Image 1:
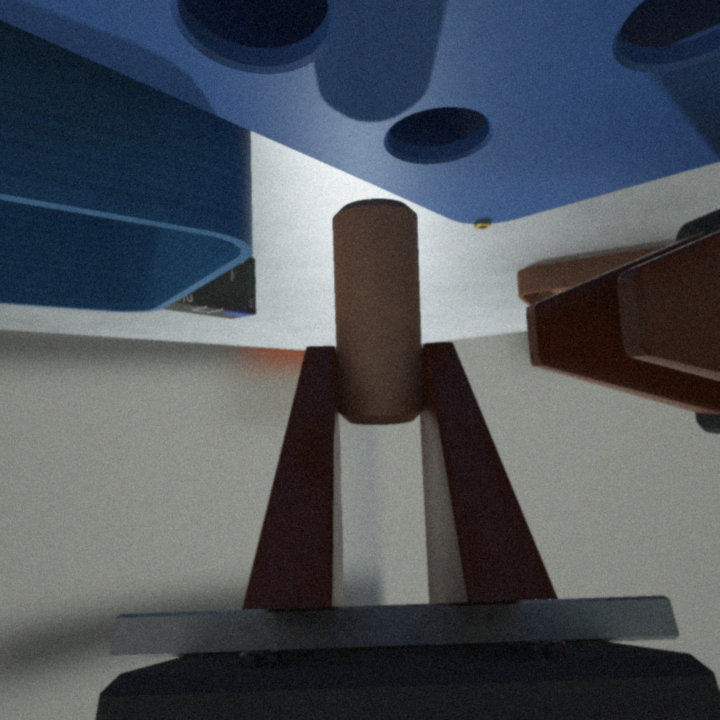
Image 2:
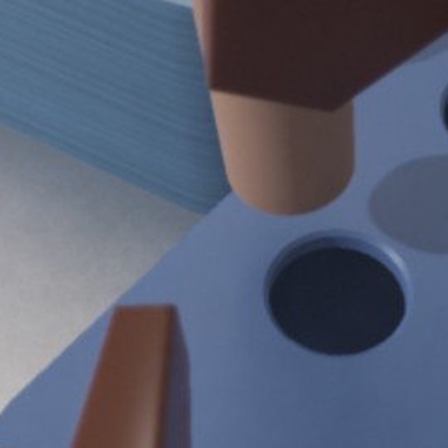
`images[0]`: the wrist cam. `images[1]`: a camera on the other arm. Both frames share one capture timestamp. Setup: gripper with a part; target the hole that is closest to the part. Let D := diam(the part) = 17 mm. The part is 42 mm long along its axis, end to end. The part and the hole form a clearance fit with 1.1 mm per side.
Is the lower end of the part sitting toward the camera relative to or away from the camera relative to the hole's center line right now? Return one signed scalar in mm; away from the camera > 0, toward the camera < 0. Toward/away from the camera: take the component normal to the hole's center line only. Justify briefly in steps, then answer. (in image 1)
Image 1: tip at (374, 208), hole at (437, 138)
Image 2: tip at (291, 172), hole at (338, 291)
Let g be the gap along the axis, d the offset away from image 1's camera, and s the offset to the right in image 1
s ≈ -12.8 mm
In image 1 it looks 11.3 mm out along the axis: 0.88 g + 0.47 d + 0.03 s = 11.3
In image 2 it looks -7.6 mm across the axis (right is positive): -0.94 d + 0.34 s = -7.6
Solving: g = 11.4 mm, d = 3.5 mm
Answer: 3.5
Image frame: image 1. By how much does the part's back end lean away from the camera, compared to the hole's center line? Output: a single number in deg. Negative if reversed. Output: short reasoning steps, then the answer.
Tip at (374, 208)
30 mm back along its center line: (379, 359)
If it were straight, that would be at (379, 359)
The difference has a component of 1.3 px away from the camera
At about 0.52 px/mm, that's 1.3 / 0.52 = 2.5 mm
Its back end leans asin(2.5 / 30) = 5° that way, so its tip points toward the camera
Answer: 5
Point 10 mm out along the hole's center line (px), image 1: (440, 189)
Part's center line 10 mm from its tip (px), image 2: (286, 123)
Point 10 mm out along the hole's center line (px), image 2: (342, 250)
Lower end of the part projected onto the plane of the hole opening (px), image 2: (291, 221)
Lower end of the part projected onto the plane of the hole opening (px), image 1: (372, 153)
